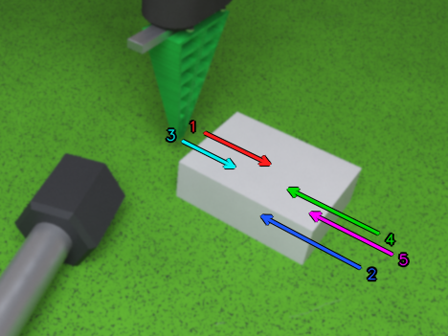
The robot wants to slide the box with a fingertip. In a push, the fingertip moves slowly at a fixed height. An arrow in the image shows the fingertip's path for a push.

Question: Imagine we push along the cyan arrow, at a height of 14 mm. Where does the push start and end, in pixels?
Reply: From (183, 141) to (233, 166)

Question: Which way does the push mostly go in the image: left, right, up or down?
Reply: right

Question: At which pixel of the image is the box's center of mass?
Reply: (267, 182)

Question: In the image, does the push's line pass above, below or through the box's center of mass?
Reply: Through it

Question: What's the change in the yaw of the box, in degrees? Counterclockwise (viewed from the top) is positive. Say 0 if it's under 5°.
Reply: 0
